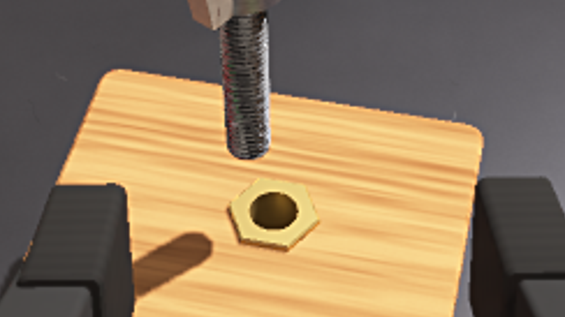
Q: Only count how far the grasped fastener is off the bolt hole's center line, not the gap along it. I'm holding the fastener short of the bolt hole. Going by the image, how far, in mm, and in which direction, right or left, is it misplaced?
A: 4.1 mm, left

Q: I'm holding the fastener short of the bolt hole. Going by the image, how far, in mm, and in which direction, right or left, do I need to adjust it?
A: 4.1 mm, right

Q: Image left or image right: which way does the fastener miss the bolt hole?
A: Image left
